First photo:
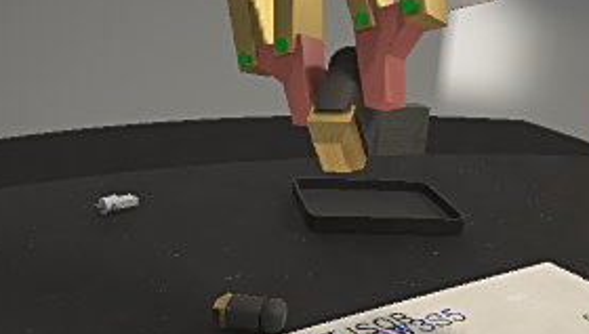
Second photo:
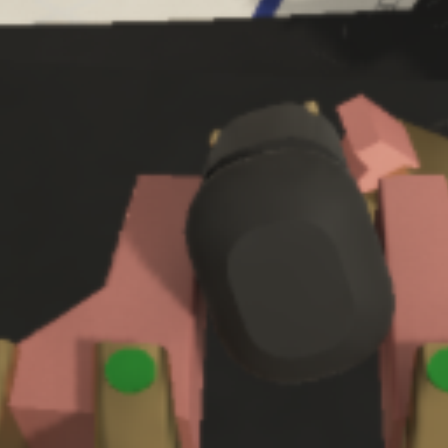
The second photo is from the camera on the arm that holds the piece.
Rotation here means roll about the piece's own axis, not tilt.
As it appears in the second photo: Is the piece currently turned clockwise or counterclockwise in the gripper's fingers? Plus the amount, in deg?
17 degrees counterclockwise
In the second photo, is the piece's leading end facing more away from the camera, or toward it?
Away
